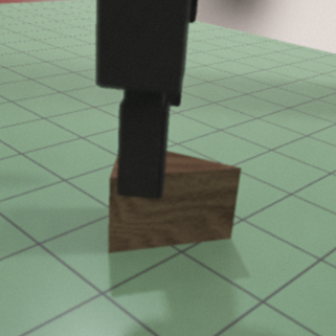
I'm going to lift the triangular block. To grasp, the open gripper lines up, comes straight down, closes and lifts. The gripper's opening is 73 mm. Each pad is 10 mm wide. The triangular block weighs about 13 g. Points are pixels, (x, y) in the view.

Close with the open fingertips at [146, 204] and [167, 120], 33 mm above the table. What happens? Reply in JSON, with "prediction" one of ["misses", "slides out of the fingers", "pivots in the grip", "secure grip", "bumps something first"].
{"prediction": "misses"}
